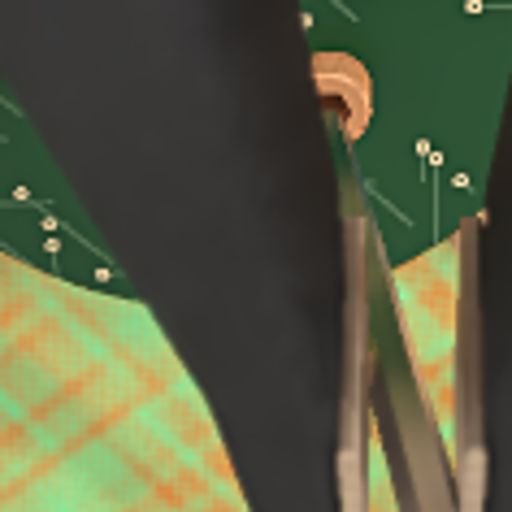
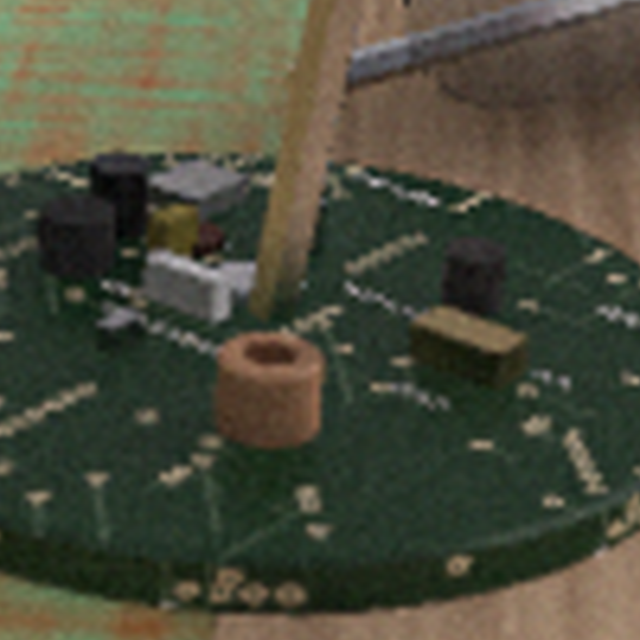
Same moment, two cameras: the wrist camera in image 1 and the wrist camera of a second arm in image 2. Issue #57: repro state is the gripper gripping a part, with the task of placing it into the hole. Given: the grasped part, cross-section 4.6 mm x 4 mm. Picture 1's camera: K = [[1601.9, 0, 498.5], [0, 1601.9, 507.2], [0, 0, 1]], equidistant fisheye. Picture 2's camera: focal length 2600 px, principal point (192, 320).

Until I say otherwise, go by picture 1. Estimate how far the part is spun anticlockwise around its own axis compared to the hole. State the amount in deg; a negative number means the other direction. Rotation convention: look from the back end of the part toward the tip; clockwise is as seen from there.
-1
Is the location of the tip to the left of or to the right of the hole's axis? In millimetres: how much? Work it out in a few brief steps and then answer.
Tip at (324, 127), hole at (327, 112)
Gap along the axis ≈ 3.8 mm
Pushed straight in, it lands at (326, 112)
Its miss has a component of 1.3 px to the left
Scale that way ≈ 9.44 px/mm
Offset = 1.3 / 9.44 = 0.1 mm
Answer: 0.1 mm left
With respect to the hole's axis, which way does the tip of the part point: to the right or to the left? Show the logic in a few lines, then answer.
Tip at (324, 127)
50 mm back along its center line: (399, 394)
If it were straight, that would be at (294, 401)
The difference has a component of 103.0 px to the right
At about 12.88 px/mm, that's 103.0 / 12.88 = 8.0 mm
Its back end leans asin(8.0 / 50) = 9° that way, so its tip points to the left
Answer: Left
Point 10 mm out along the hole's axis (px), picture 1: (323, 153)
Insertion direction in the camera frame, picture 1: [-0.04, -0.62, 0.78]
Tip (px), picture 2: (271, 312)
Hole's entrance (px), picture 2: (270, 353)
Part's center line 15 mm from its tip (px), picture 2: (304, 154)
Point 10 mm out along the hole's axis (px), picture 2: (276, 244)
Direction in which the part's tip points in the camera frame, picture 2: [-0.16, 0.84, 0.51]
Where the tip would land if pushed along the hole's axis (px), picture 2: (269, 352)
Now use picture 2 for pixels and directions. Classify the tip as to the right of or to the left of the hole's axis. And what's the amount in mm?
0.1 mm left
